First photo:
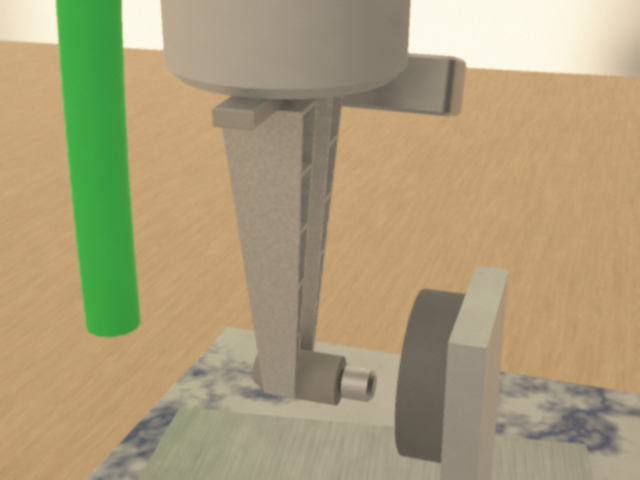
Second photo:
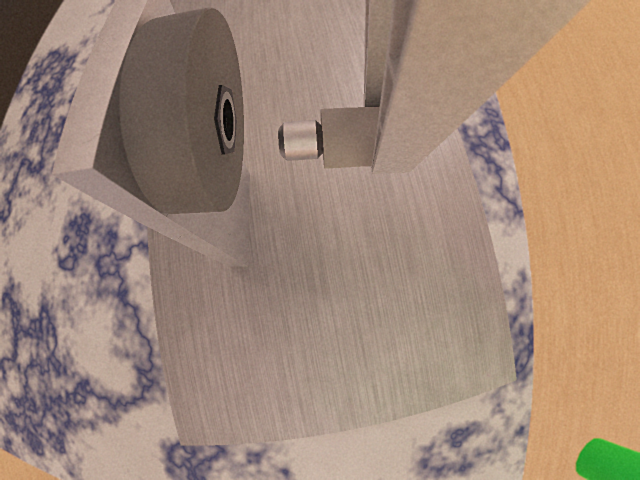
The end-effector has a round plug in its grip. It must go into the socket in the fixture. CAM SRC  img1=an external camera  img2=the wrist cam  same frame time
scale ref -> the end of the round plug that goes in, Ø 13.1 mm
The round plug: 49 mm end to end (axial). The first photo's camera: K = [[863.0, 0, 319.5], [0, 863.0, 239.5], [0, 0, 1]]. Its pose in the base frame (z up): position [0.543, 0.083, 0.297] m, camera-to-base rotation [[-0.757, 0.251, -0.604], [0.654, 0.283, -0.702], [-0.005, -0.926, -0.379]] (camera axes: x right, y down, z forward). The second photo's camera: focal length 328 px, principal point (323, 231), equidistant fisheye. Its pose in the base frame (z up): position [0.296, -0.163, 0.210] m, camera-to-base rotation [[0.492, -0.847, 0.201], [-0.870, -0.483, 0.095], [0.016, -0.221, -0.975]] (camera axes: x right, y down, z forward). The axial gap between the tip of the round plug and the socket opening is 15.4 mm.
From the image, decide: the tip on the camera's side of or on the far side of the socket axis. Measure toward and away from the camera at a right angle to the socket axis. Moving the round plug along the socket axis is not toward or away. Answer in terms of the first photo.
Far side

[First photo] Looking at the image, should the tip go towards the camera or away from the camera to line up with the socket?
Towards

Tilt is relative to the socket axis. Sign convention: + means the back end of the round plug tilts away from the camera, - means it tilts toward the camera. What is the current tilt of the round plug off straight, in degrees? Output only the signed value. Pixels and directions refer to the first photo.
-2.2
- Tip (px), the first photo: (374, 386)
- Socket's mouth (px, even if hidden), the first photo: (411, 375)
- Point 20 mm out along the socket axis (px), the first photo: (361, 367)
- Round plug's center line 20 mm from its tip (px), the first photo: (325, 378)
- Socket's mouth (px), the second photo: (228, 120)
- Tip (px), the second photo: (279, 141)
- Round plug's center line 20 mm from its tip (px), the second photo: (340, 137)
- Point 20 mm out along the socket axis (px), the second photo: (291, 115)
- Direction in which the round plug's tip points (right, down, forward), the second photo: [-1.00, 0.07, -0.01]
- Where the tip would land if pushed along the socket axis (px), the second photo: (234, 144)
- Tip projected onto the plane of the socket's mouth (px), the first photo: (412, 392)
